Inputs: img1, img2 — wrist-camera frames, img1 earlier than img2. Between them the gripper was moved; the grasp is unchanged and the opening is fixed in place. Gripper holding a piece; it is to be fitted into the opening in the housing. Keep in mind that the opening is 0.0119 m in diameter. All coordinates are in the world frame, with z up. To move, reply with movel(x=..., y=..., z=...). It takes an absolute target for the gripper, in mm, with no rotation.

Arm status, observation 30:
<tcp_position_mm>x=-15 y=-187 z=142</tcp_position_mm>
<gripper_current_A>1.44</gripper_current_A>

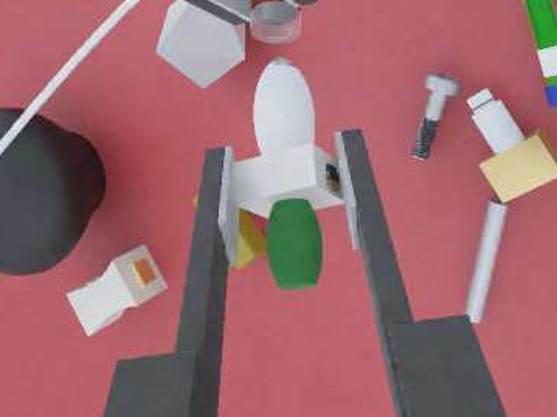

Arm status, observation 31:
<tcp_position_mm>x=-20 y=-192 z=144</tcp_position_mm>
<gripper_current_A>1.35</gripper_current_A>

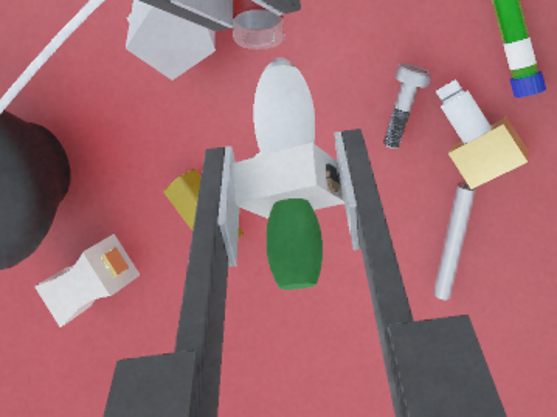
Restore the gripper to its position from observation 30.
movel(x=-15, y=-187, z=142)
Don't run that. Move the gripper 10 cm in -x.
movel(x=-120, y=-192, z=144)
